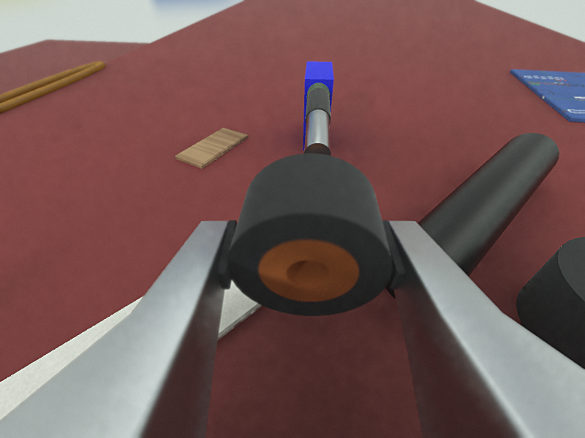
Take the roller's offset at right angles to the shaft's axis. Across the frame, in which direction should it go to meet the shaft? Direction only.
right
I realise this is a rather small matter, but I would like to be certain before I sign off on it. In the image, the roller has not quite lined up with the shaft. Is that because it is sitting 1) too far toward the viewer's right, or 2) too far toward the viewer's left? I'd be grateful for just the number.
2
